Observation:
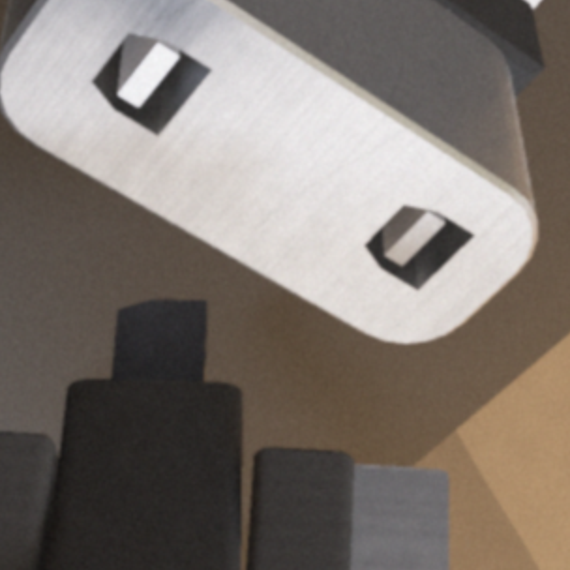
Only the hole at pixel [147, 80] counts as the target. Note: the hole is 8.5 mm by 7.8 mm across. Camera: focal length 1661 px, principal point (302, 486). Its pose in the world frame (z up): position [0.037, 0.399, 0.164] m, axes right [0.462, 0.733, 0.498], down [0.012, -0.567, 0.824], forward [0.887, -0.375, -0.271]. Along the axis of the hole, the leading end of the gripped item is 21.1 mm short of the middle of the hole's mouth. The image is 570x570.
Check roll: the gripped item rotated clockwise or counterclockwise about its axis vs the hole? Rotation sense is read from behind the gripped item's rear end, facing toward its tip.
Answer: Counterclockwise
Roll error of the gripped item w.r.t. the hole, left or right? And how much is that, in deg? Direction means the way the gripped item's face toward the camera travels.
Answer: Left, 34 degrees
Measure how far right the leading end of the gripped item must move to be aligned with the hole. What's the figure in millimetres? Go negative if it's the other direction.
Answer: -2.8
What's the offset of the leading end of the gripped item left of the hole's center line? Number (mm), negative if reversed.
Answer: -2.8
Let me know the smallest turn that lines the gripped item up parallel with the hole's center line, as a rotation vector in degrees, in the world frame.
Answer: [0, 0, 0]
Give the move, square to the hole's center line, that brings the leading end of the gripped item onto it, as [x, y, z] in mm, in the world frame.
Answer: [-7.7, 5.9, -4.7]
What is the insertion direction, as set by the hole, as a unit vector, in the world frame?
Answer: [0.59, 0.14, -0.79]
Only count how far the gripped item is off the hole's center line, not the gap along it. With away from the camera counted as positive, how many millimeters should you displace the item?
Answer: -10.4 mm
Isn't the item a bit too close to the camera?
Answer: No
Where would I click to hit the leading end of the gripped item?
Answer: (162, 334)
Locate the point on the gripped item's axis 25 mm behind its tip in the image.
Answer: (148, 563)
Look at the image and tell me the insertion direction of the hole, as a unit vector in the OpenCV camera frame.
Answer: [-0.02, -0.73, 0.69]
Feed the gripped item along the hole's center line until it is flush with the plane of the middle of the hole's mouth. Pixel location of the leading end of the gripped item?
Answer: (172, 181)
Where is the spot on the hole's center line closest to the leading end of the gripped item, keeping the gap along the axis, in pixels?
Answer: (134, 231)
